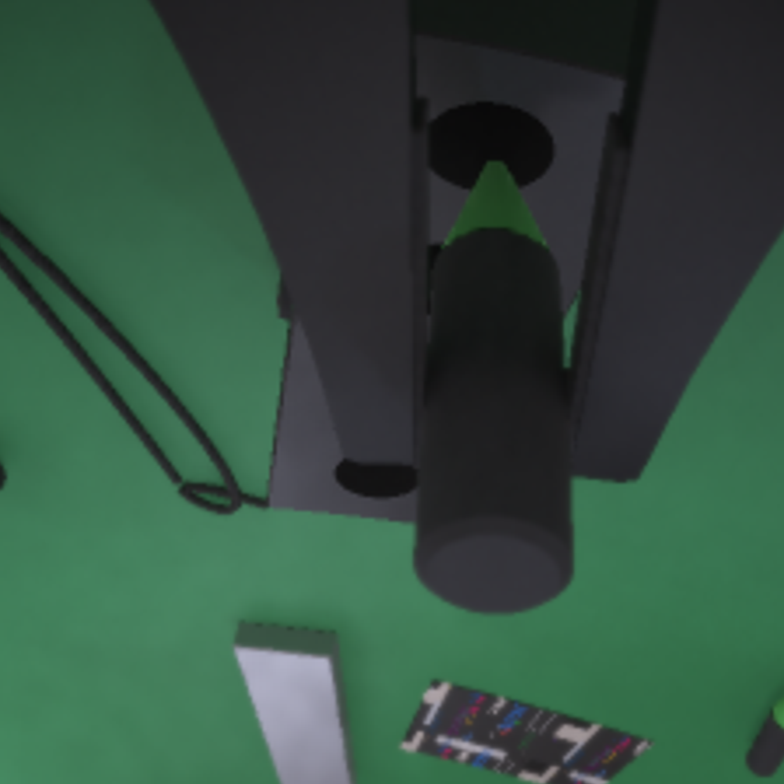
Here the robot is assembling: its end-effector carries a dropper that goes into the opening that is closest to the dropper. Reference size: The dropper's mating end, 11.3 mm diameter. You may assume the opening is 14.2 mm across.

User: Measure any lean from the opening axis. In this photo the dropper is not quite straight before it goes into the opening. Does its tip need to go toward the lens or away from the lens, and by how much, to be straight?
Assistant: Toward the lens, 8.1°

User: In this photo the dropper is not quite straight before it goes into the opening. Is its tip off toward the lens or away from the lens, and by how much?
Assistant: Away from the lens, 8.1°

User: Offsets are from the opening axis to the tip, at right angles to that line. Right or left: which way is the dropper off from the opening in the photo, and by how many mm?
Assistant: Right, 1 mm

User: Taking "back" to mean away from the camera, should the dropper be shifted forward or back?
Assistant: forward

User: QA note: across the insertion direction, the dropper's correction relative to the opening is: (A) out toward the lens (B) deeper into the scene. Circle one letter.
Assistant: A
